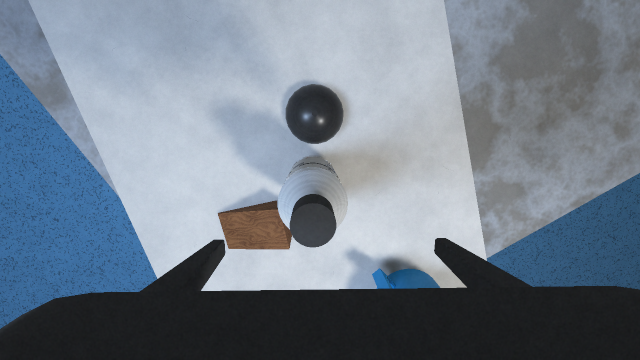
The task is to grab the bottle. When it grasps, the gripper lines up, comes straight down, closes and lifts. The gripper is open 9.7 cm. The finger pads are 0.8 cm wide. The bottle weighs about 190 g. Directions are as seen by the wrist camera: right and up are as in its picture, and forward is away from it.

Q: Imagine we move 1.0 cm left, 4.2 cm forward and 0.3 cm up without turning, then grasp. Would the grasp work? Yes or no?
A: Yes
